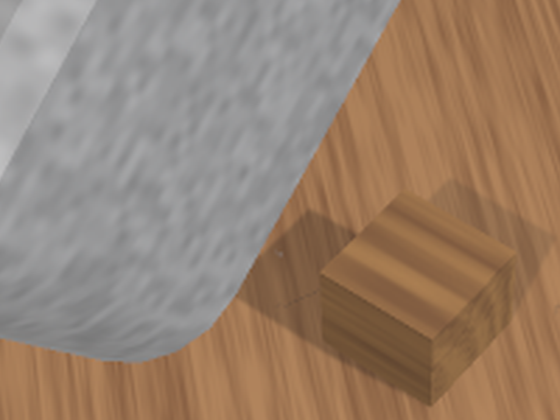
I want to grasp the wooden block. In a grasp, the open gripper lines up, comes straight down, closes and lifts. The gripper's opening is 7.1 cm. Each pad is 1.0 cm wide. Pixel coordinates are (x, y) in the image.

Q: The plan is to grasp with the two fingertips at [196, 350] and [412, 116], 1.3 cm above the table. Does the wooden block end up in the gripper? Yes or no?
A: No
